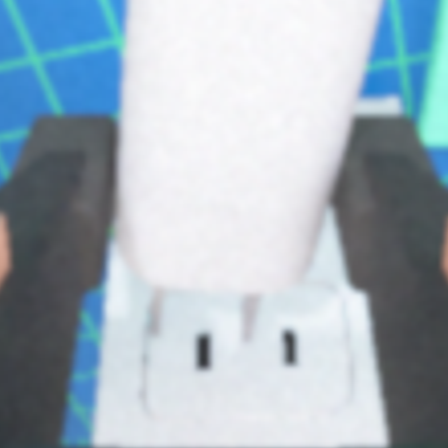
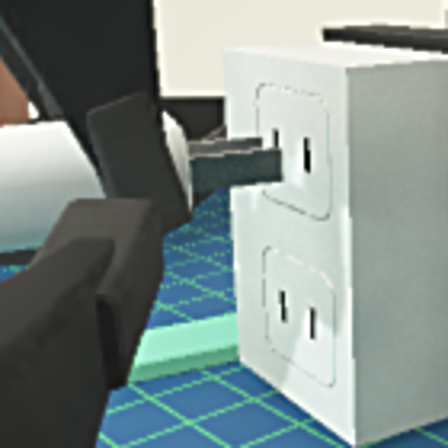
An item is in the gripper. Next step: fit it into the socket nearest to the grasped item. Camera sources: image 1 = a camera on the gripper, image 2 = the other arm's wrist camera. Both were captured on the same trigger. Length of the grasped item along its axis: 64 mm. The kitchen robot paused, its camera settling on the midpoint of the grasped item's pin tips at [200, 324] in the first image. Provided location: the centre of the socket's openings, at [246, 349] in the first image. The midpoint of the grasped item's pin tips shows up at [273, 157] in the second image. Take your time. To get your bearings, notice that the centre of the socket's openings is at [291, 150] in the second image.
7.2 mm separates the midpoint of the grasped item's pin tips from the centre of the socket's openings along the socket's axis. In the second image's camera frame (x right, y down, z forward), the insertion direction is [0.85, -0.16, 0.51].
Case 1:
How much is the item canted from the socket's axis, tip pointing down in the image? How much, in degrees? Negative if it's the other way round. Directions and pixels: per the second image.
+1

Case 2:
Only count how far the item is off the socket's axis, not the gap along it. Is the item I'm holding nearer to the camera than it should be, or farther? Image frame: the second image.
It's nearer than it should be.

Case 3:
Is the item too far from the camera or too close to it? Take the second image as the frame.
Too close to the camera, by 6 mm.

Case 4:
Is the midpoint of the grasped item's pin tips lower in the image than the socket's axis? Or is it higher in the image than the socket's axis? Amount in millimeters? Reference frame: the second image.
lower, 1 mm

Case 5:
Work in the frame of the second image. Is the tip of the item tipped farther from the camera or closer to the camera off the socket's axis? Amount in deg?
closer, 11°

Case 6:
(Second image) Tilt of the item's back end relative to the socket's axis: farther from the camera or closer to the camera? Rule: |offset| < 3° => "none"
farther

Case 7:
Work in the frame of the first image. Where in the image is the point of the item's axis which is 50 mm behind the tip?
[247, 26]

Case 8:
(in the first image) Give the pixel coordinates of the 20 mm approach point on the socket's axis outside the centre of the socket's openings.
[236, 260]

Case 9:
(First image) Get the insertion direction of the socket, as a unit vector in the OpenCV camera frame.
[0.08, 0.75, 0.66]

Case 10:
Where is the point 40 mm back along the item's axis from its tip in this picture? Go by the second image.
[54, 182]

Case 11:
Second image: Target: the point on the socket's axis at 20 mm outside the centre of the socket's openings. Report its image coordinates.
[197, 163]

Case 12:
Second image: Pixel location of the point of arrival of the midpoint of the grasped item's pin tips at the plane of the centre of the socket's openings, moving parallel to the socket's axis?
[306, 153]

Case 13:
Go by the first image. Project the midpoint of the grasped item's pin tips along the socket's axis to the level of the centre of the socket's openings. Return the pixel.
[205, 353]
